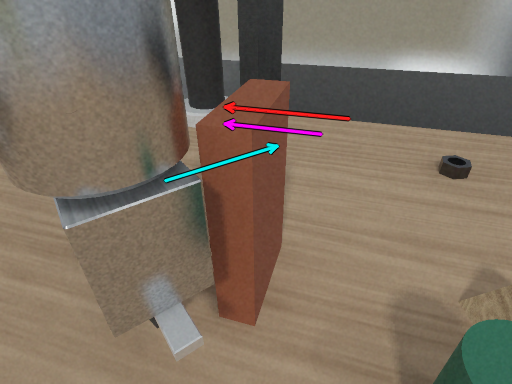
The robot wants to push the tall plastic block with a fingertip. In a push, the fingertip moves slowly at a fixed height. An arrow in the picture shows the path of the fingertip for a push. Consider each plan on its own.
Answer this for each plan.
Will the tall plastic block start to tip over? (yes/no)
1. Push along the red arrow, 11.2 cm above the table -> yes
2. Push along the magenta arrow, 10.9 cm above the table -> yes
